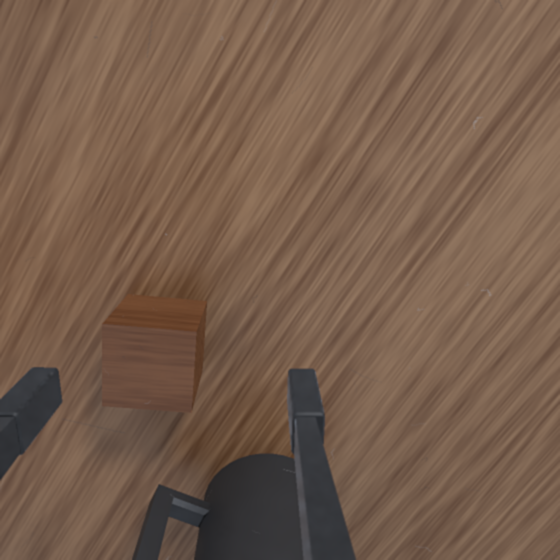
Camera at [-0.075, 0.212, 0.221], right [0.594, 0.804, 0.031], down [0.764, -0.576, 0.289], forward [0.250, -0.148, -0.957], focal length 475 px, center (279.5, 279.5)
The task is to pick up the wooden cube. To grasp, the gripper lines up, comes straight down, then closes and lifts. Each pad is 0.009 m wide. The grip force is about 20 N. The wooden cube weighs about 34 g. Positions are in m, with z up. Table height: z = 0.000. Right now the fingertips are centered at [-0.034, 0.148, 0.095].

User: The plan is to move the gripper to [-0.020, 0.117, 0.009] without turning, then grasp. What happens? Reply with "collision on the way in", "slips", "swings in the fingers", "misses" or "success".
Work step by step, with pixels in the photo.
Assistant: Open fingertips: [107, 353] and [244, 353]
Their height above the table: 0.009 m
Way in: clear.
The fingers overlap it by 0.029 m from their tips.
Width at the pads: 0.038 m
Once gripped, the pads press on it head-on.
Weight: about 34 g
Center of mass: [158, 350], 0.006 m horizontally from the middle of where it's gripped
The pads can hold that.
Answer: success
